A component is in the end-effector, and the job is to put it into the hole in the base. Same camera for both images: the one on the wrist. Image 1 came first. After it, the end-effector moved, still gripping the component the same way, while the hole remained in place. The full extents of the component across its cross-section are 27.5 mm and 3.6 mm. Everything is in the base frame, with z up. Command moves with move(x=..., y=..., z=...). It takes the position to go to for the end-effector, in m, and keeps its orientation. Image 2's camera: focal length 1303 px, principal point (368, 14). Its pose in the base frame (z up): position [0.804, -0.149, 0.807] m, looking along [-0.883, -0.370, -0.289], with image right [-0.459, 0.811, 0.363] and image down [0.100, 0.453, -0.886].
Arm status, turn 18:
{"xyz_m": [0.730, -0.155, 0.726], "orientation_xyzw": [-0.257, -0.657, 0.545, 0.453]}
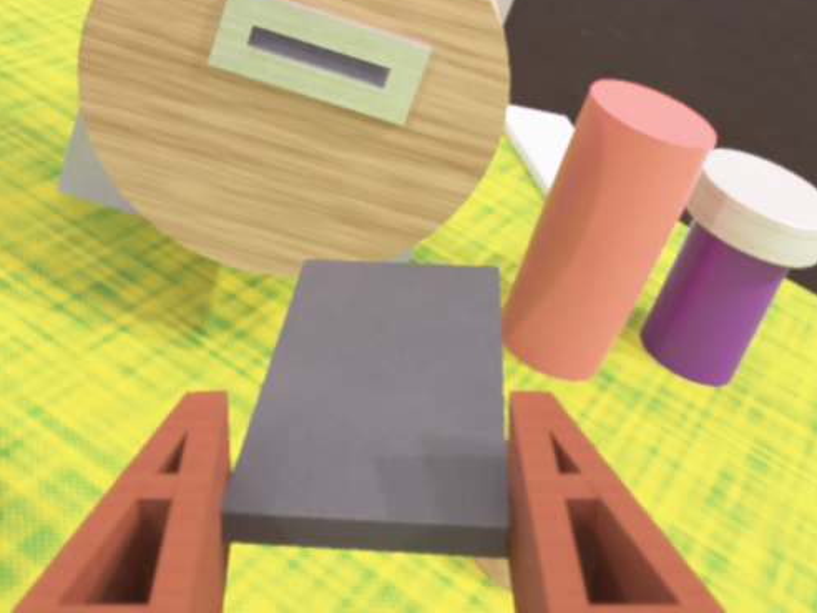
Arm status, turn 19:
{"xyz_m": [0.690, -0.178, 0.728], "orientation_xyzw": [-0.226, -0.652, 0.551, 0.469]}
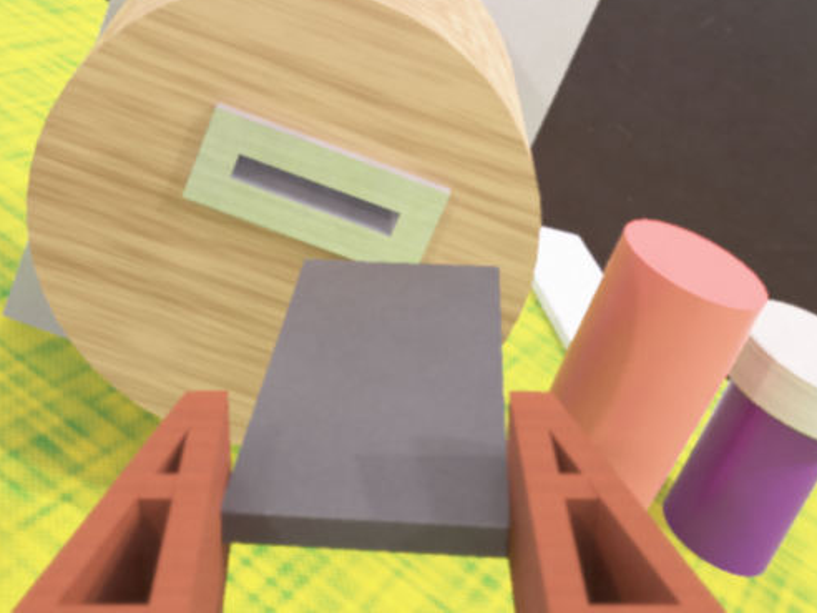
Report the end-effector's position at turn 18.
[0.730, -0.155, 0.726]
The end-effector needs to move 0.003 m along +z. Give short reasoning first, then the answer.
Now at [0.690, -0.178, 0.728]
Move by [0.000, 0.000, 0.003]
x: 0.690 + 0.000 = 0.690
y: -0.178 + 0.000 = -0.178
z: 0.728 + 0.003 = 0.731
=> move(x=0.690, y=-0.178, z=0.731)
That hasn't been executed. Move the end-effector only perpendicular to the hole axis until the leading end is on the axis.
move(x=0.696, y=-0.189, z=0.720)
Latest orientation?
[-0.226, -0.652, 0.551, 0.469]
